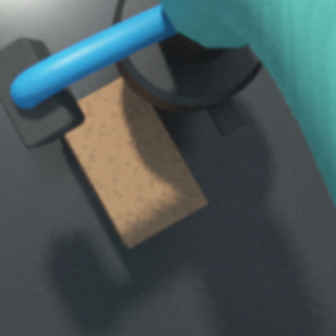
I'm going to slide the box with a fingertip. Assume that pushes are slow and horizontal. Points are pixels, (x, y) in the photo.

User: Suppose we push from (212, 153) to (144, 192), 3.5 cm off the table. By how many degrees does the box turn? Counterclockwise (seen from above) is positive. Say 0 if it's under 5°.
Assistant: -27
